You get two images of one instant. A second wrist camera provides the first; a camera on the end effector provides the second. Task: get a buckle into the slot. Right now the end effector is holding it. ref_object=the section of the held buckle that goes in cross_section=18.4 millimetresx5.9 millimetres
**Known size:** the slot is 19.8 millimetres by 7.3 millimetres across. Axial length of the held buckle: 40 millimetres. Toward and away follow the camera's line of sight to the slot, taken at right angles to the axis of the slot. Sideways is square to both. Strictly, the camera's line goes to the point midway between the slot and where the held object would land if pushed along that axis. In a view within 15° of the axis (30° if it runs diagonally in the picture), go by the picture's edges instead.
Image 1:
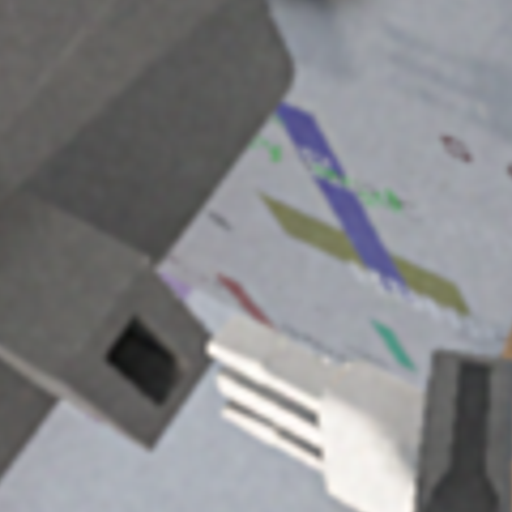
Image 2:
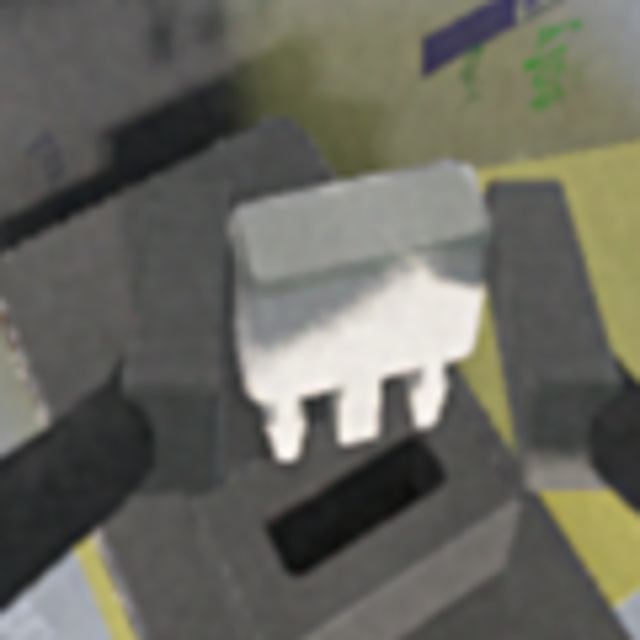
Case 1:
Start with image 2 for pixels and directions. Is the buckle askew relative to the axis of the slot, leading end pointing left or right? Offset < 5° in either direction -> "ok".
ok
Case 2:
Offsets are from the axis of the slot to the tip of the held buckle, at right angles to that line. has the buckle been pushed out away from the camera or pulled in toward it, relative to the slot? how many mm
pushed out away from the camera, 5.5 mm
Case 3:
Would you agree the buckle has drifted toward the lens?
No
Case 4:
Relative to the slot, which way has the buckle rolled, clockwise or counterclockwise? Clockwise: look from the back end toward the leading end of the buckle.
Clockwise
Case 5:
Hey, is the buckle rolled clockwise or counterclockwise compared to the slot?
Clockwise
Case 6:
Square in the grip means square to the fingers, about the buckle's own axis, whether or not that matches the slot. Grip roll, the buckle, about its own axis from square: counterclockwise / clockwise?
Counterclockwise
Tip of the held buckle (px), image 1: [230, 365]
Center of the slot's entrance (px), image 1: [149, 362]
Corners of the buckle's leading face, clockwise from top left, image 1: [237, 311], [251, 384], [224, 415], [207, 344]
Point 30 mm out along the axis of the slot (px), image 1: [335, 470]
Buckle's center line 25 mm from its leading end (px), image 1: [390, 452]
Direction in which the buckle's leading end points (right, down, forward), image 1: [-0.86, -0.38, 0.33]
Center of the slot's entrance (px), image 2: [355, 499]
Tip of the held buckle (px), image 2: [350, 413]
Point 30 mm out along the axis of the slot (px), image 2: [360, 386]
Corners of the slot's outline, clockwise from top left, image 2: [257, 518], [415, 420], [452, 481], [291, 585]
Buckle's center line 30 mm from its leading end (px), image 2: [358, 274]
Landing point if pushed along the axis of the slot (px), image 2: [349, 444]
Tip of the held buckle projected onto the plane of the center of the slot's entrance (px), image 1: [179, 336]
